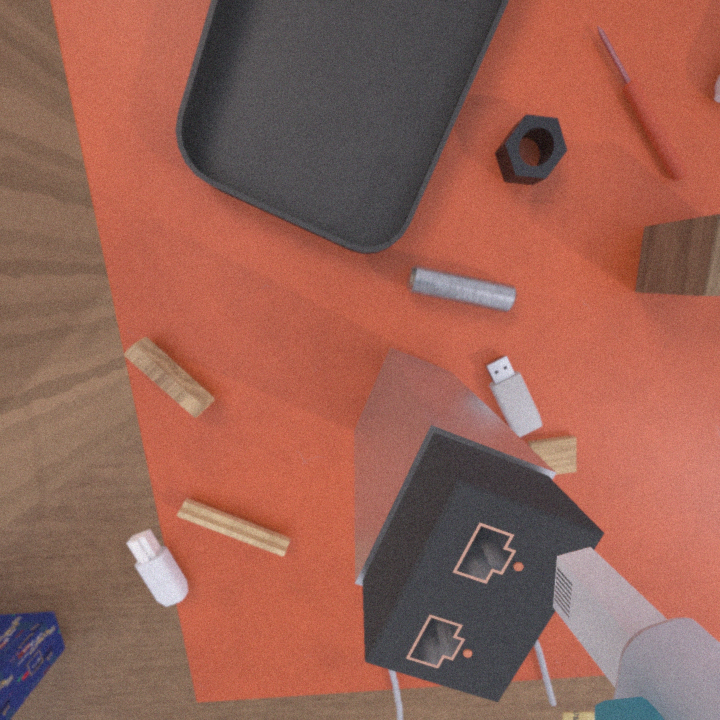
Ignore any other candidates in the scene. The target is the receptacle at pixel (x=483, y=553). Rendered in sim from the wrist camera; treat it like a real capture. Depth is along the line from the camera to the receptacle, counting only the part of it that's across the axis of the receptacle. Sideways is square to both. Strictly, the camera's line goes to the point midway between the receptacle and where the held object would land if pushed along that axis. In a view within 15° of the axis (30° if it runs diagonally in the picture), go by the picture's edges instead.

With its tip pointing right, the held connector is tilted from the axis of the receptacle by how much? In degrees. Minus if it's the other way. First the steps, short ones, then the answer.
Tip at [570, 576]
20 mm back along its center line: [689, 709]
If it were straight, that would be at [664, 706]
The difference has a component of 21.4 px right
At about 8.26 px/mm, that's 21.4 / 8.26 = 2.6 mm
Its back end leans asin(2.6 / 20) = 7° that way, so its tip points left
Final answer: -7

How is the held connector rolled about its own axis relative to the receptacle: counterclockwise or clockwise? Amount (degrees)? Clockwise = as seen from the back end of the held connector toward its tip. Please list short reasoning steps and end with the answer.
Across its tip, its midline runs from [548, 582] to [592, 570]
Matched to the receptacle, that would run from [551, 572] to [588, 579]
So it's rolled about 28° counterclockwise
Final answer: counterclockwise, 28°

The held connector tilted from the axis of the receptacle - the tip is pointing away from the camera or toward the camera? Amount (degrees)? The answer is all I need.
toward, 8°
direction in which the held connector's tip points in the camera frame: [-0.20, -0.27, 0.94]
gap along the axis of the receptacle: 12.5 mm
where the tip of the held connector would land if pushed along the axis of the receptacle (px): [535, 528]
